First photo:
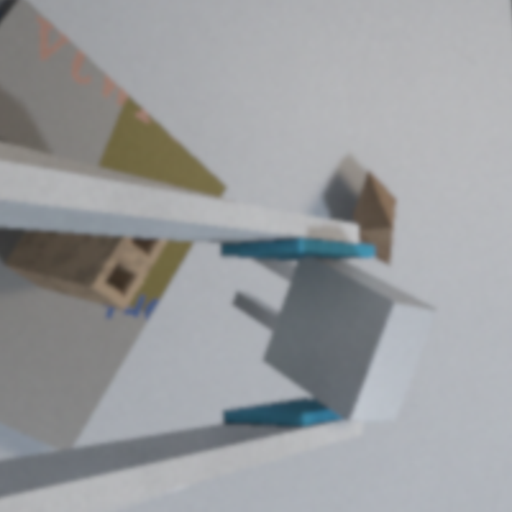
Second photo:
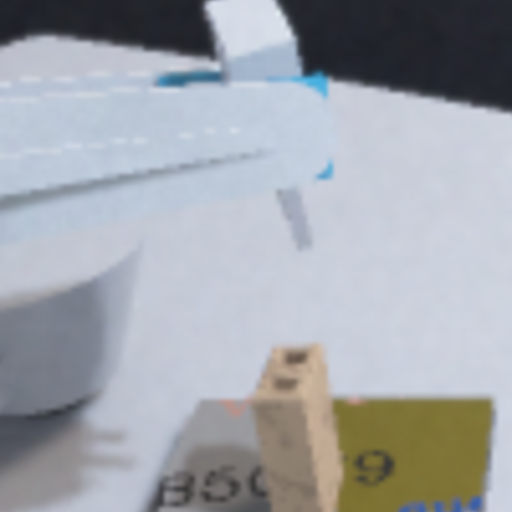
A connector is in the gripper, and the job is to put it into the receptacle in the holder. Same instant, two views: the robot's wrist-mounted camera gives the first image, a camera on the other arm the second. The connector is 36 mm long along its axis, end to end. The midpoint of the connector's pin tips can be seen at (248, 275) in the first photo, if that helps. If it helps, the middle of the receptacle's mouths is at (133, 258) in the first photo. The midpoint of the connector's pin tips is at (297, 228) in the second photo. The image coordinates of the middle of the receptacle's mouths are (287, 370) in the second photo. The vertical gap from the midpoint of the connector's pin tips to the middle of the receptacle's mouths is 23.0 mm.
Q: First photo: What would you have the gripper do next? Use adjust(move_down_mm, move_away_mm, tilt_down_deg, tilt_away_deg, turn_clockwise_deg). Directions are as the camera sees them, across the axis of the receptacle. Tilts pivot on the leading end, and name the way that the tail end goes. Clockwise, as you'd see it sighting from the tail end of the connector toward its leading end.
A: adjust(1.1, -4.8, -12, 6, 23)
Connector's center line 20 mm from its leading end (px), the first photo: (323, 321)
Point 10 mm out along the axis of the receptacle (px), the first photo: (170, 266)
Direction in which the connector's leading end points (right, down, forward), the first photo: [-0.70, -0.34, 0.63]
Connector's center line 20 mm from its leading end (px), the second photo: (270, 117)
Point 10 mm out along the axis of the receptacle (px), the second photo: (278, 314)
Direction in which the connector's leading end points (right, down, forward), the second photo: [0.13, 0.70, 0.70]
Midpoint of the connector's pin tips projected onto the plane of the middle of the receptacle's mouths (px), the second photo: (316, 360)
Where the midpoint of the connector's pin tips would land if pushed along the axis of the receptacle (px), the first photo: (158, 256)
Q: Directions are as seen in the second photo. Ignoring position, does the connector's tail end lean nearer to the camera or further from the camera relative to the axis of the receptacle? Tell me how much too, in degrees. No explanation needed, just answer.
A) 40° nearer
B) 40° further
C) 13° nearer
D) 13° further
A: C
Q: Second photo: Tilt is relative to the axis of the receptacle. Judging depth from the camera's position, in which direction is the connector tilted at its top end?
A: Toward the camera's position
